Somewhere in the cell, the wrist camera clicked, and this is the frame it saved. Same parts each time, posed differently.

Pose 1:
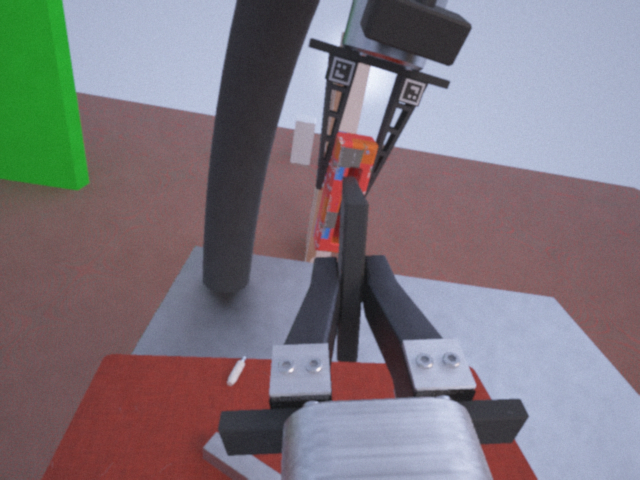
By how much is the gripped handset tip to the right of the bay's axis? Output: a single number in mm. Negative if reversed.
-3
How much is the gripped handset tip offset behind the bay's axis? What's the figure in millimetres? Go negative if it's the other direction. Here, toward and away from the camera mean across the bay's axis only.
-8
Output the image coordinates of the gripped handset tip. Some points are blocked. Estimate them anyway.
(346, 225)
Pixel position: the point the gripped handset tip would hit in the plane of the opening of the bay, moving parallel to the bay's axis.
(339, 200)
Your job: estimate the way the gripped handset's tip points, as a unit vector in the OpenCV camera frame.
[0.05, -0.25, 0.97]

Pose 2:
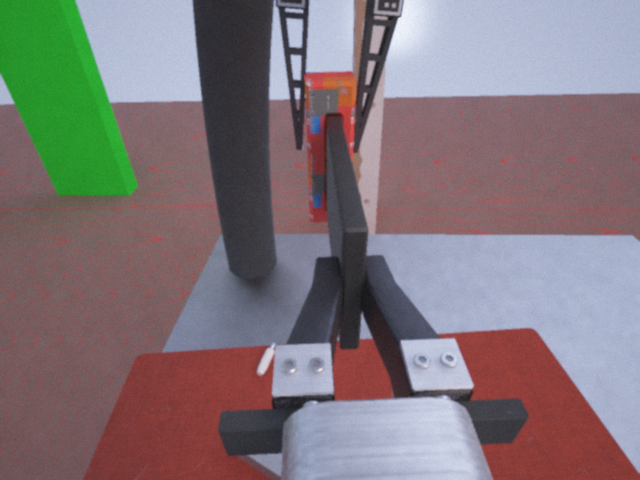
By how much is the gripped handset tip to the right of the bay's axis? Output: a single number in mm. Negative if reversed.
0
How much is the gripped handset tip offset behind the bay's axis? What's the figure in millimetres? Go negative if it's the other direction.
0
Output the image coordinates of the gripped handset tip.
(333, 167)
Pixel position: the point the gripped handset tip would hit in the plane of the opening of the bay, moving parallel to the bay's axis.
(333, 167)
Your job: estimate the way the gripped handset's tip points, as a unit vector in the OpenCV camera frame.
[-0.04, -0.60, 0.80]
